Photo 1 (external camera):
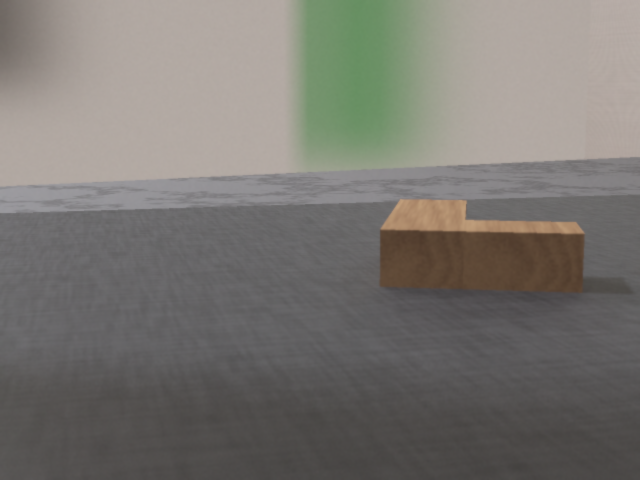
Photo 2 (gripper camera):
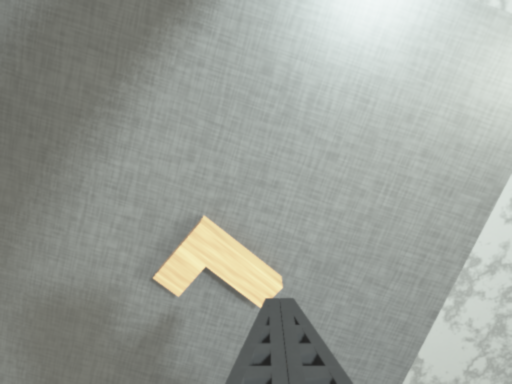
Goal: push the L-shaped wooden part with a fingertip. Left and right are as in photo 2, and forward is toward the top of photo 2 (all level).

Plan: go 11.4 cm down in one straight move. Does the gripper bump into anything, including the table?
No.
